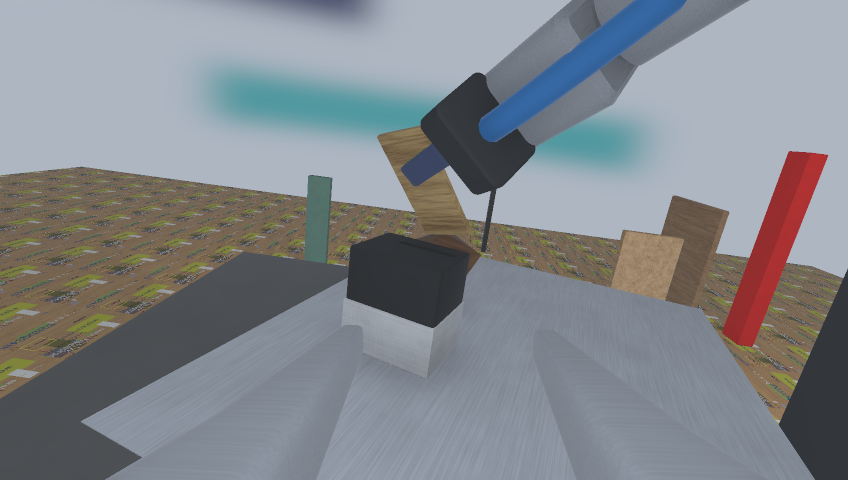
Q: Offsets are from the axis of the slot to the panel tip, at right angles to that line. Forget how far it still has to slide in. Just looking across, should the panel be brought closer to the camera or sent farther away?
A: closer
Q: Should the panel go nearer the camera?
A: Yes
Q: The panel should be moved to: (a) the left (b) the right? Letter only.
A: a
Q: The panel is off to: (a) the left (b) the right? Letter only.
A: b
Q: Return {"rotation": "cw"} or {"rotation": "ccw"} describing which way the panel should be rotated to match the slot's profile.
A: {"rotation": "ccw"}
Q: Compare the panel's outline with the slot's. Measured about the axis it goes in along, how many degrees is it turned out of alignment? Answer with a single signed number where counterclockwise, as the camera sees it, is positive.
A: -13 degrees
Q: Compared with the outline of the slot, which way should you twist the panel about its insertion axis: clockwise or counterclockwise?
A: Twist it counterclockwise.
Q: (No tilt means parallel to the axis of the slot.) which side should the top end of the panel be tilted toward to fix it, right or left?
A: right
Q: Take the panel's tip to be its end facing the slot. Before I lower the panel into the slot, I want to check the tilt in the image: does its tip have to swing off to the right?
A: No
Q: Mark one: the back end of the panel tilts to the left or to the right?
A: left
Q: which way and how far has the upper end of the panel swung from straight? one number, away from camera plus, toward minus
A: -19°
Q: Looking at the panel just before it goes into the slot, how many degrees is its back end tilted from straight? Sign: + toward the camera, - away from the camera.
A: +19°
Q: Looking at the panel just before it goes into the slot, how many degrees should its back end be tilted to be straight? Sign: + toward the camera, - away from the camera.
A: -19°
